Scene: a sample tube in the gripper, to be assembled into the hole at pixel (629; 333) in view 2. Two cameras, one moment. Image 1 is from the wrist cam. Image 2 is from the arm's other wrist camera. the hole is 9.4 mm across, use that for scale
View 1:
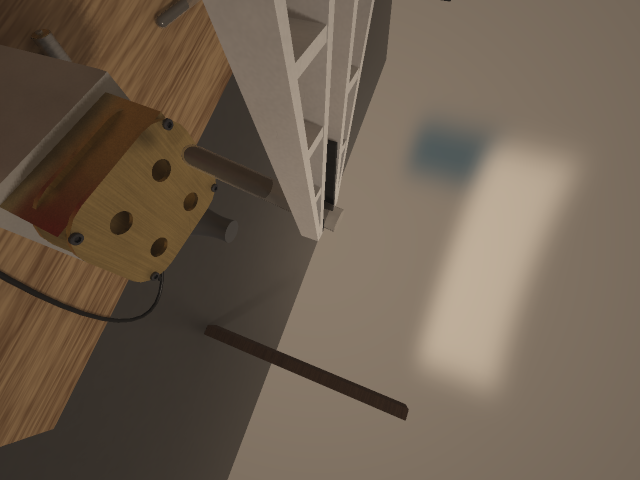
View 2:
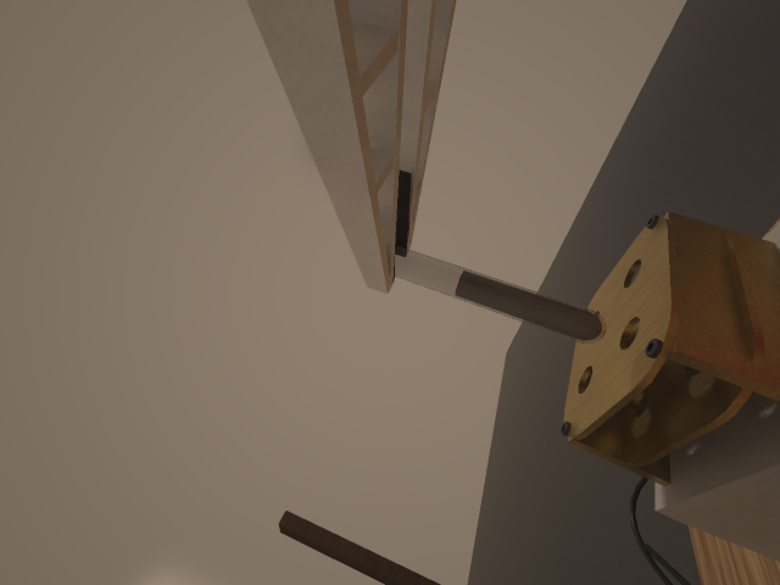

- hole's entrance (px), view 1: [161, 170]
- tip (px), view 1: [184, 151]
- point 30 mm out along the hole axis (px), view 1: [224, 196]
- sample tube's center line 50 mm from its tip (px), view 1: [300, 203]
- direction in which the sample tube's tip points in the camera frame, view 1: [-0.89, -0.41, 0.17]
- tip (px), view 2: [604, 332]
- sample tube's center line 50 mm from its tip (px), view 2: [414, 267]
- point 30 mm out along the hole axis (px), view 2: [516, 290]
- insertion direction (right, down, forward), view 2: [0.90, 0.37, -0.23]
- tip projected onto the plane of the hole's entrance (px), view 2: [640, 346]
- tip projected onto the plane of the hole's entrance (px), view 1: [167, 145]

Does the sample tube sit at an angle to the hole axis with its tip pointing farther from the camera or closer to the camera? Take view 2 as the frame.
closer

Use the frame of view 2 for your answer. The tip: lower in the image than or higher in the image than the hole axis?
lower

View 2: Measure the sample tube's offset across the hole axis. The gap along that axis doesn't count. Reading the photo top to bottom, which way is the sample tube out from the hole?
Toward the bottom

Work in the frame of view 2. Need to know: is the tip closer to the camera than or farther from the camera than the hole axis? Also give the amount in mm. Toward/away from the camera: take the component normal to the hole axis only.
closer, 9.9 mm

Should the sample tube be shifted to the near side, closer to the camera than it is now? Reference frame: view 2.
No

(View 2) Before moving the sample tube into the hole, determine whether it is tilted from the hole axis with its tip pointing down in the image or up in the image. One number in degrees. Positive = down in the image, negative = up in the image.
-2.1

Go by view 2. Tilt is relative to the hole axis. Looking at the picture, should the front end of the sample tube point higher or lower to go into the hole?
lower

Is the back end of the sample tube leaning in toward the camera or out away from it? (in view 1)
away
